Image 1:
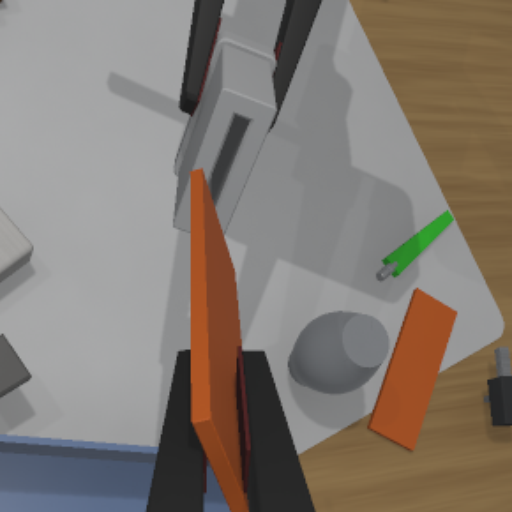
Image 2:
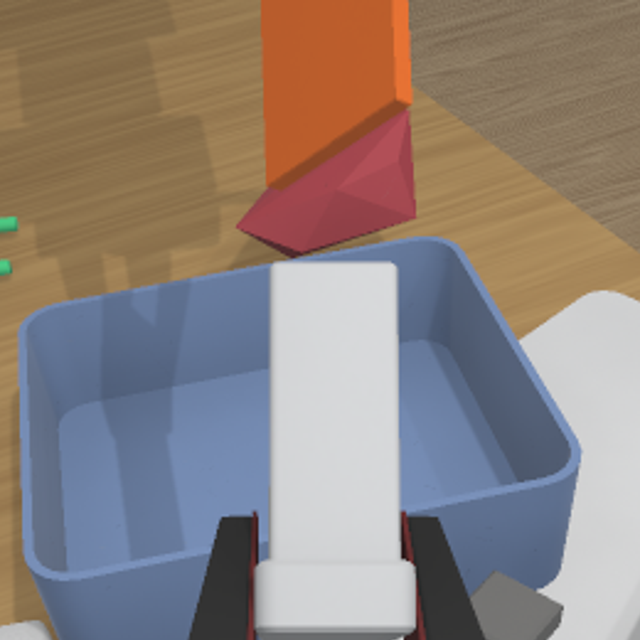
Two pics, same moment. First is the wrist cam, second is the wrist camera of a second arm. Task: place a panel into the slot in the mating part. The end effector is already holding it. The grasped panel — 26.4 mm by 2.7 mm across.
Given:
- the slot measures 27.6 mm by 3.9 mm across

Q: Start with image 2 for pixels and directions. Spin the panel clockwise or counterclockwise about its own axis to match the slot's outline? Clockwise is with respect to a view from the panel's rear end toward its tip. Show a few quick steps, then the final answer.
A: Across its tip, its midline runs from (325, 146) to (341, 152)
Matched to the slot, that would run from (323, 149) to (344, 149)
So it's rolled about 37° counterclockwise
=> clockwise
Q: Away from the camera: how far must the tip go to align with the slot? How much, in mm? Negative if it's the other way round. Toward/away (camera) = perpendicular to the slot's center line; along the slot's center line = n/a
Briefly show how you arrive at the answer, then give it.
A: Image 2: tip at (333, 149), slot at (326, 324)
Image 1: tip at (213, 223), slot at (221, 171)
Let g be the gap along the axis, d the offset away from image 2's camera, and s the offset to the right in image 2
s ≈ 1.1 mm
In image 2 it looks 22.1 mm out along the axis: 0.94 g - 0.35 d = 22.1
In image 1 it looks 11.0 mm out along the axis: 0.41 g + 0.84 d - 0.36 s = 11.0
Solving: g = 24.2 mm, d = 1.8 mm
=> -1.8
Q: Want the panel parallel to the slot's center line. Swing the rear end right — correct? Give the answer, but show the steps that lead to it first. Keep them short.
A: Tip at (333, 149)
10 mm back along its center line: (331, 76)
If it were straight, that would be at (333, 77)
The difference has a component of 2.3 px left
At about 7.61 px/mm, that's 2.3 / 7.61 = 0.3 mm
Its rear end leans asin(0.3 / 10) = 2° that way, so its tip points right
=> yes
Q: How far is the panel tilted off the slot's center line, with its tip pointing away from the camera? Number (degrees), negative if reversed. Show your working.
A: Tip at (333, 149)
10 mm back along its center line: (331, 76)
If it were straight, that would be at (333, 77)
The difference has a component of 1.3 px closer to the camera
At about 4.66 px/mm, that's 1.3 / 4.66 = 0.3 mm
Its rear end leans asin(0.3 / 10) = 2° that way, so its tip points farther from the camera
=> 2
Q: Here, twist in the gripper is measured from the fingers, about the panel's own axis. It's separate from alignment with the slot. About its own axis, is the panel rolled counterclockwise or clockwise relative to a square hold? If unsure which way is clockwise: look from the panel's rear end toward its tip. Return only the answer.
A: counterclockwise
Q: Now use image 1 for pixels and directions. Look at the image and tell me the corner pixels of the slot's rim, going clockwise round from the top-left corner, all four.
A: (234, 115), (250, 121), (209, 222), (195, 217)
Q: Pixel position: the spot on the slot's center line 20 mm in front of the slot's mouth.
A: (221, 209)
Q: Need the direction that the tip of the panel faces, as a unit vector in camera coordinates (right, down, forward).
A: [0.00, -0.68, 0.73]
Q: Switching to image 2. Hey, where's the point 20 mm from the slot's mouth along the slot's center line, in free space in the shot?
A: (325, 173)
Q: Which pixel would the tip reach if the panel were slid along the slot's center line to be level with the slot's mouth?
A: (334, 329)
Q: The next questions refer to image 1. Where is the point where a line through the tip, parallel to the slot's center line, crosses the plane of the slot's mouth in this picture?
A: (215, 176)
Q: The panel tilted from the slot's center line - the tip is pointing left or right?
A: left
